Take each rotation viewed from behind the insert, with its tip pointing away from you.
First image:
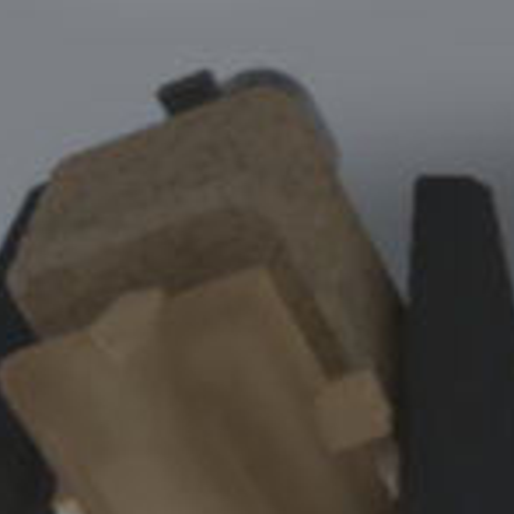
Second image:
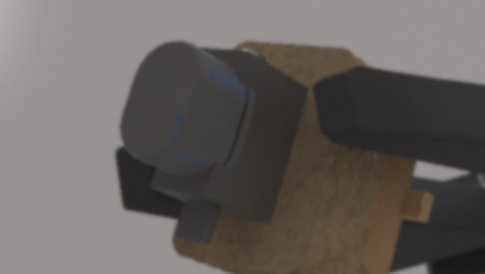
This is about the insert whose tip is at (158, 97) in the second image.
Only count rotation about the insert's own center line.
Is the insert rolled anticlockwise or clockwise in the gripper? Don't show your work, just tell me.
anticlockwise
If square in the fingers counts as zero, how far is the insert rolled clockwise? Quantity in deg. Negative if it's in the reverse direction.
-22
